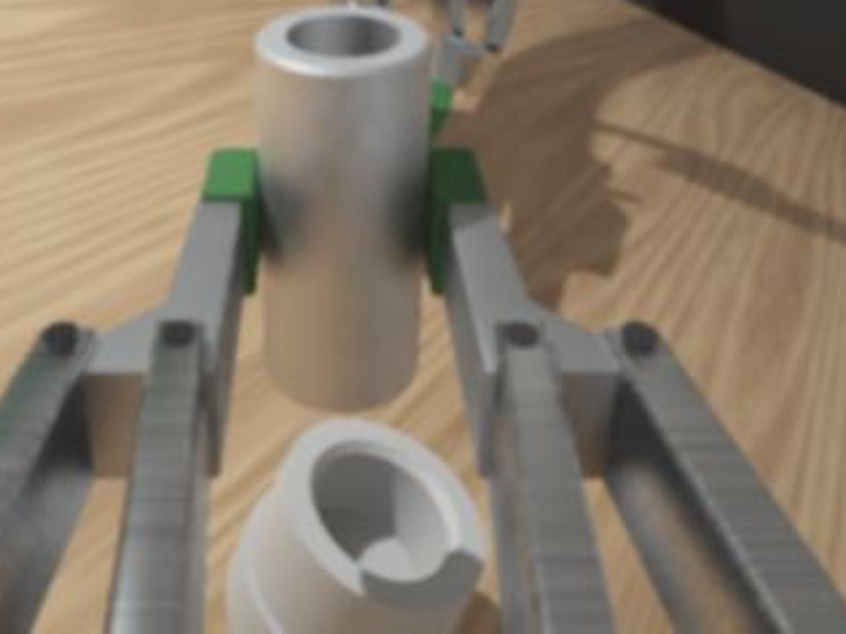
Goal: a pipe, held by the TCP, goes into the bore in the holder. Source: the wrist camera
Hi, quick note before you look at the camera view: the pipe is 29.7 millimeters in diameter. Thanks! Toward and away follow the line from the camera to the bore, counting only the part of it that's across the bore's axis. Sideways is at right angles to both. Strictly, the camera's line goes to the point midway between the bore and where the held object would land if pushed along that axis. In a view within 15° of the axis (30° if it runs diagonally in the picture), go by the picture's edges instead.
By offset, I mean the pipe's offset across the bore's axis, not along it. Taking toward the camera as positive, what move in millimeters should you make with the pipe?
-18 mm

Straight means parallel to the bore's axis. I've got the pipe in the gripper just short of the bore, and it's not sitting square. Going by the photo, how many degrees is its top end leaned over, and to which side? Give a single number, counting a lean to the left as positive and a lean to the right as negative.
19°

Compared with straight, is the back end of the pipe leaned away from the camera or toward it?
Toward the camera

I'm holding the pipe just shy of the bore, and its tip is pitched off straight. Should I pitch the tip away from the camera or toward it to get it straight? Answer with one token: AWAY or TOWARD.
TOWARD

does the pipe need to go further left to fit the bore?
no

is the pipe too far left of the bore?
yes

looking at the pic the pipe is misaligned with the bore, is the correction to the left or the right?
to the right
